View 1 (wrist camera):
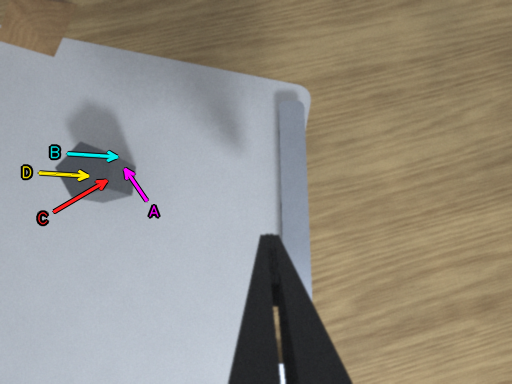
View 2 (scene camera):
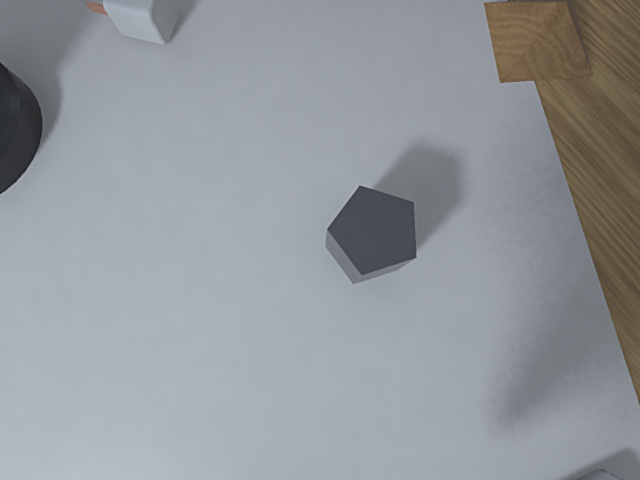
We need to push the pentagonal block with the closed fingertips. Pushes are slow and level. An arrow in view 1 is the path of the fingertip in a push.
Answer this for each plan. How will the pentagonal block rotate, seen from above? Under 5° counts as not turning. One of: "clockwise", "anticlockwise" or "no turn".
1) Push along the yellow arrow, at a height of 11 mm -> no turn
